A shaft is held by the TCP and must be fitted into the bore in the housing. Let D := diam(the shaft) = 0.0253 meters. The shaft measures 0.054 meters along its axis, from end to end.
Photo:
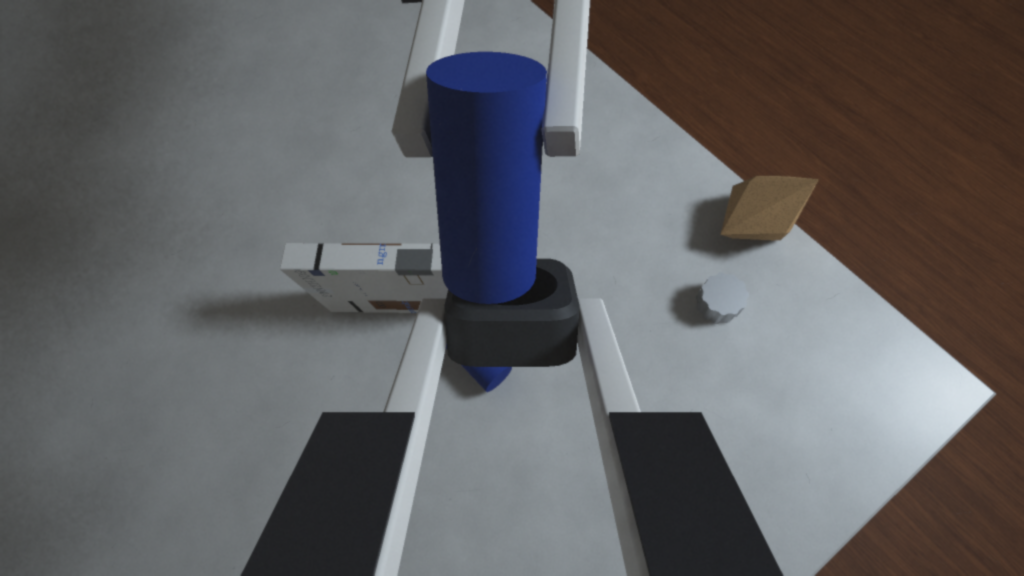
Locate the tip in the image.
(489, 273)
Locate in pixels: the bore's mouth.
(510, 282)
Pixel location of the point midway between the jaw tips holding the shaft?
(485, 145)
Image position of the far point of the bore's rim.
(509, 263)
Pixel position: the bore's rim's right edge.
(557, 282)
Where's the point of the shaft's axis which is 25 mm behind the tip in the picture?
(488, 192)
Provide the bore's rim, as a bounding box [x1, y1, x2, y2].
[463, 263, 557, 305]
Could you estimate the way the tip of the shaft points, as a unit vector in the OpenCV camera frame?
[-0.02, 0.77, 0.64]
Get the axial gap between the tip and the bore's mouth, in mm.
3.6
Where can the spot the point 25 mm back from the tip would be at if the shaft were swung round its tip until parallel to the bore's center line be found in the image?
(487, 183)
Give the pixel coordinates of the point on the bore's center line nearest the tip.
(510, 271)
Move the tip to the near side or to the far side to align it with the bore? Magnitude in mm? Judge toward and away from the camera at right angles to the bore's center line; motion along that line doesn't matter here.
1.1 mm to the far side
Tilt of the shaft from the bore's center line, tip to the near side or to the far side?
far side
